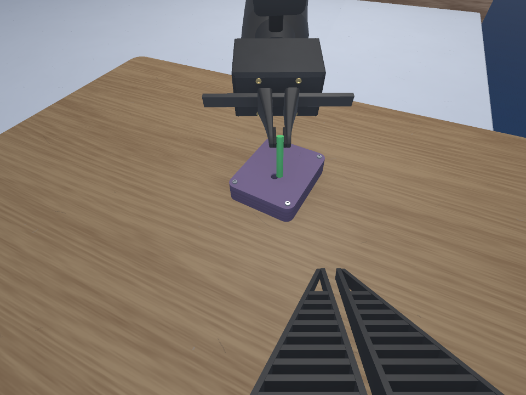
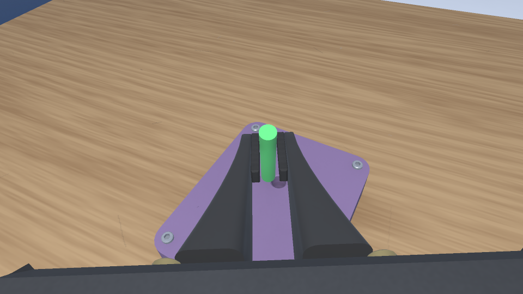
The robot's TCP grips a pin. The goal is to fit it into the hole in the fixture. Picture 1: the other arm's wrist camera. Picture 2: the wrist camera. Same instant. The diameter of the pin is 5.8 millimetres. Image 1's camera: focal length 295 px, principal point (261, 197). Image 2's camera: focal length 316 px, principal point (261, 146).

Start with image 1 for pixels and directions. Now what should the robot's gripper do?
Swing the pin's back end 15° closer to the camera, pivoting on its tip. Move the pin 4.3 mm left and 1.5 mm farther from the camera. Then guide it straight in.
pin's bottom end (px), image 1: (279, 176)
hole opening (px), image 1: (274, 176)
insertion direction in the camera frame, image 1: [0.02, 0.67, 0.74]
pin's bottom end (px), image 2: (268, 175)
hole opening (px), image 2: (278, 181)
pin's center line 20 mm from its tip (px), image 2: (268, 154)
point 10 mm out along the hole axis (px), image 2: (278, 165)
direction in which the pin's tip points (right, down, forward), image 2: [0.02, 0.46, 0.89]
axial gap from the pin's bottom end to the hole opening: 1.8 mm
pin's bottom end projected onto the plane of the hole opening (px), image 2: (268, 178)
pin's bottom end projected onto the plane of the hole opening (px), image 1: (279, 177)

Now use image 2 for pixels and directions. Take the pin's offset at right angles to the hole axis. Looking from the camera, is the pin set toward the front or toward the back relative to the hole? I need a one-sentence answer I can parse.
It is set toward the back.
